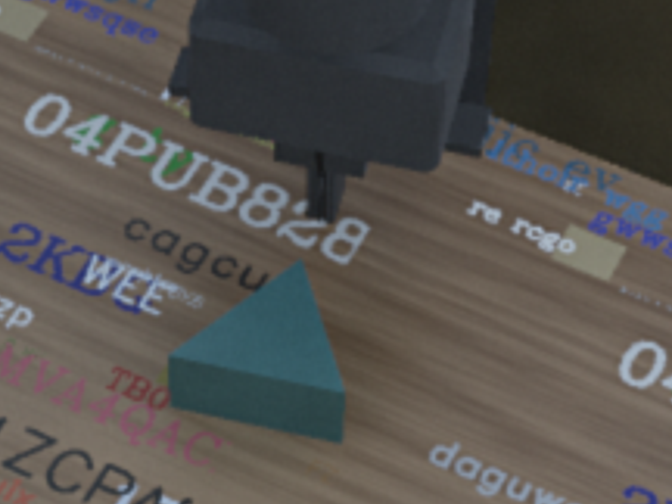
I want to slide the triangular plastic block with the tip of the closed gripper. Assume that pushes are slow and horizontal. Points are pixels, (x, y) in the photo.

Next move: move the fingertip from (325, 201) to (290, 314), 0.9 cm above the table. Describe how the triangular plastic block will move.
It slides along with almost no turn.
